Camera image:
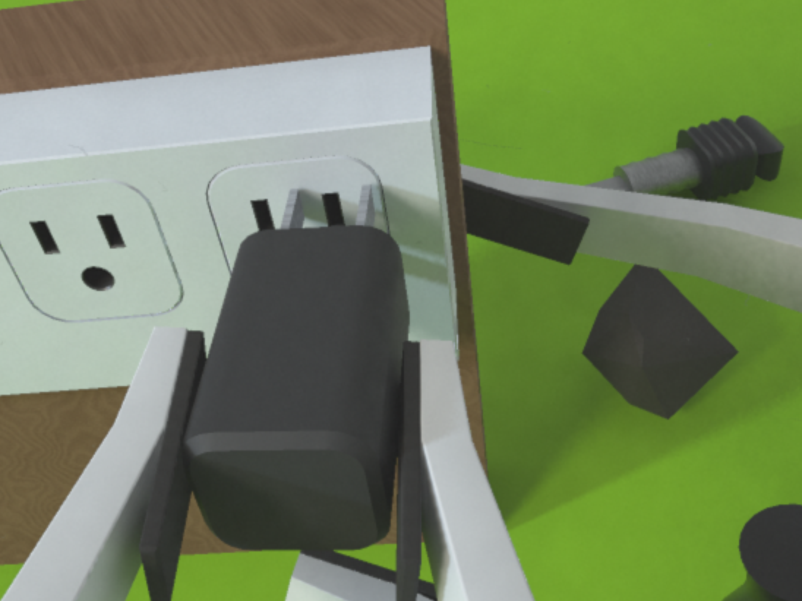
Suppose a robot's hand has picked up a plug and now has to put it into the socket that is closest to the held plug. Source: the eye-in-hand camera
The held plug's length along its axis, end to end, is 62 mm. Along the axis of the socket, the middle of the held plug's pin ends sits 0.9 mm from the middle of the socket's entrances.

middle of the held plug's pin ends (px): (337, 223)
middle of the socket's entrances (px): (303, 235)
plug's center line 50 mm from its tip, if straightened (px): (321, 445)
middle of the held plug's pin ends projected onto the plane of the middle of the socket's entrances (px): (337, 220)
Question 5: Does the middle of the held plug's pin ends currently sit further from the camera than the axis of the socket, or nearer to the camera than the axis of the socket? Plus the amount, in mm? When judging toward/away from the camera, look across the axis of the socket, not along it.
nearer, 4.3 mm
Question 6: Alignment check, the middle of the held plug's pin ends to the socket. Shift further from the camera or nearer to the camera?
further
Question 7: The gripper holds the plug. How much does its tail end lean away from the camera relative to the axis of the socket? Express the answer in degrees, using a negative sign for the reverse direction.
-1
